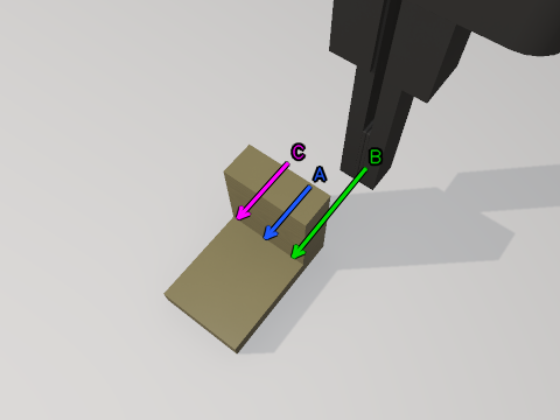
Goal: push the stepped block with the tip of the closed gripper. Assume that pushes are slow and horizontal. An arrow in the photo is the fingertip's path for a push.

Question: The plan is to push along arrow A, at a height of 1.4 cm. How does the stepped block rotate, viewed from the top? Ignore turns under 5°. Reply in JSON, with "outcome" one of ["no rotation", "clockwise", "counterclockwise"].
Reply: {"outcome": "no rotation"}
